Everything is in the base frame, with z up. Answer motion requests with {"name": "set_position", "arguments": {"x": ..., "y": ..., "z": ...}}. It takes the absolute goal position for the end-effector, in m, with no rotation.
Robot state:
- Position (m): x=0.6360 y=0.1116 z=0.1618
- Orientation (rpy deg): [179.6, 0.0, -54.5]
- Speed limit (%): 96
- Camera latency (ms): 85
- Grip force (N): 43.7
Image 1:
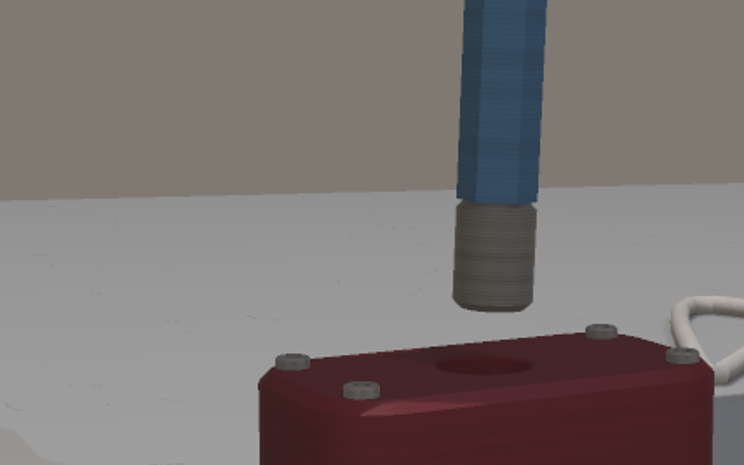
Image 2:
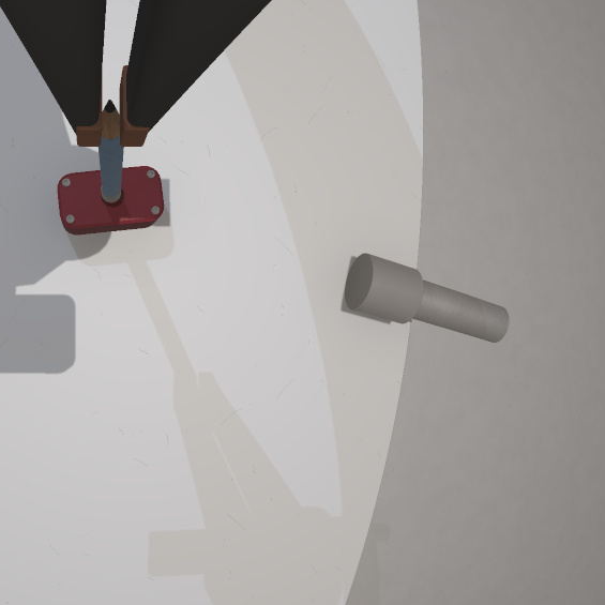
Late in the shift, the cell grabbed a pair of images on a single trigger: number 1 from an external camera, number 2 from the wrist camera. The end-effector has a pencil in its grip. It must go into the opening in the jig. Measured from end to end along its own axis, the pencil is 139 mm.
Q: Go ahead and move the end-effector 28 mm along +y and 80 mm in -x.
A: {"name": "set_position", "arguments": {"x": 0.5560, "y": 0.1396, "z": 0.1618}}
